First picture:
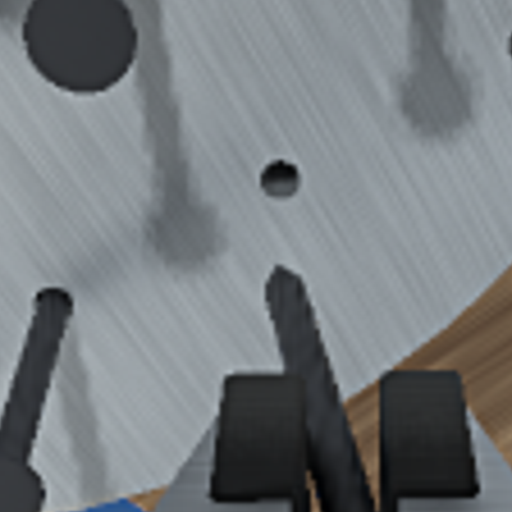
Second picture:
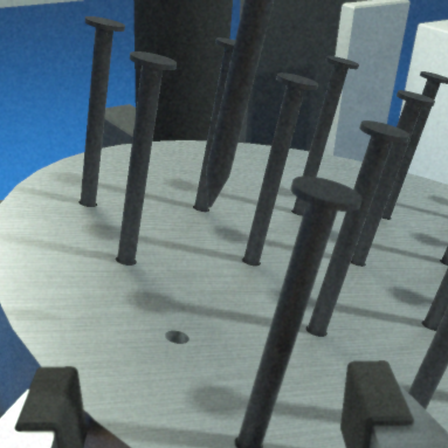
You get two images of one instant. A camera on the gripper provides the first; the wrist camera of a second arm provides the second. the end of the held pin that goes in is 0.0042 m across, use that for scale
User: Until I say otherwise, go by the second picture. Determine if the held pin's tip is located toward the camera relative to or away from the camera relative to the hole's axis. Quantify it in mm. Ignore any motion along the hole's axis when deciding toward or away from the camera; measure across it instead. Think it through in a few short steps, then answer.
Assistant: The second picture: tip at (209, 206), hole at (177, 337)
The first picture: tip at (277, 266), hole at (280, 180)
Let g be the gap along the axis, d the offset away from the second picture's camera, and s the offset to the right in the second picture
s ≈ 1.2 mm
In the second picture it looks 23.9 mm out along the axis: 0.87 g + 0.5 d = 23.9
In the first picture it looks -0.5 mm across the axis (right is positive): -1.0 d - 0.03 s = -0.5
Solving: g = 27.2 mm, d = 0.5 mm
=> 0.5 mm away

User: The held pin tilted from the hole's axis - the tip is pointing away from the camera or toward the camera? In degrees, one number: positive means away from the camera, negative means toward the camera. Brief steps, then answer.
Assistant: Tip at (209, 206)
30 mm back along its center line: (254, 21)
If it were straight, that would be at (248, 16)
The difference has a component of 2.5 px toward the camera
At about 0.77 px/mm, that's 2.5 / 0.77 = 3.2 mm
Its tail end leans asin(3.2 / 30) = 6° that way, so its tip points away from the camera
=> 6

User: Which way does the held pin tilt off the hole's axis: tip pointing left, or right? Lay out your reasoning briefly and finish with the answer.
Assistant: Tip at (209, 206)
30 mm back along its center line: (254, 21)
If it were straight, that would be at (248, 16)
The difference has a component of 6.0 px right
At about 6.65 px/mm, that's 6.0 / 6.65 = 0.9 mm
Its tail end leans asin(0.9 / 30) = 2° that way, so its tip points left
=> Left
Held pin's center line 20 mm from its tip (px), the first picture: (302, 350)
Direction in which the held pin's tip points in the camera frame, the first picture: [-0.15, -0.53, 0.84]
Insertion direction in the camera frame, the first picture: [-0.04, -0.56, 0.83]
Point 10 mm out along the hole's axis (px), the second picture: (185, 293)
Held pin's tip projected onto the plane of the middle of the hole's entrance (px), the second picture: (182, 337)
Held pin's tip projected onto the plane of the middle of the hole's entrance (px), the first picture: (276, 171)

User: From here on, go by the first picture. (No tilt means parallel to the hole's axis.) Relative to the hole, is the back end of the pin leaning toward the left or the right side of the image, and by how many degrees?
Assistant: Toward the right side, 6 degrees

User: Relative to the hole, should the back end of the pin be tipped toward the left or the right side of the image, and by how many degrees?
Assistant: Toward the left side, 6 degrees
